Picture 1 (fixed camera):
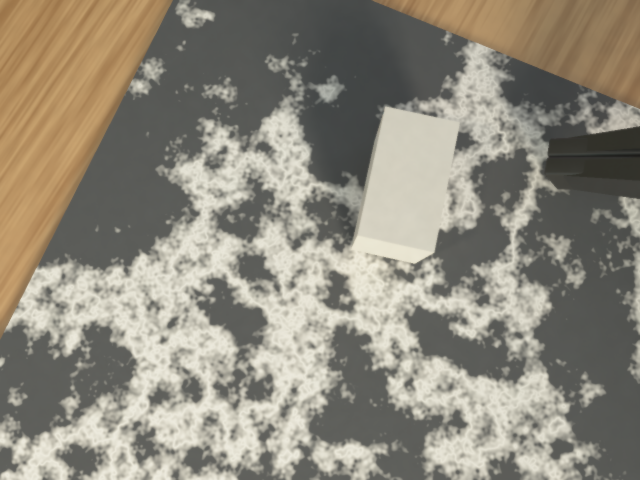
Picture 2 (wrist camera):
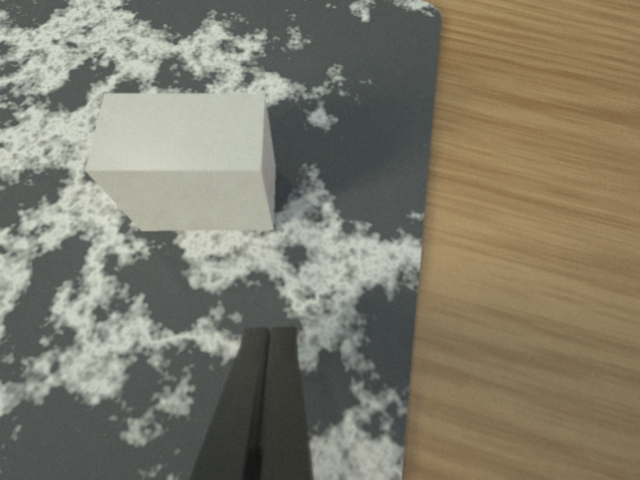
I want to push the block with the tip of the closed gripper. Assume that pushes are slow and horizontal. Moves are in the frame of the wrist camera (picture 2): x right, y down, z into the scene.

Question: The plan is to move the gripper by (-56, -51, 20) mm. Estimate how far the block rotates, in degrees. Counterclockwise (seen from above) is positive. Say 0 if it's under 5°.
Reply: -32

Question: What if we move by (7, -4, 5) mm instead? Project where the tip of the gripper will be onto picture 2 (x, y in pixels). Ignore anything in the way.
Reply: (299, 330)
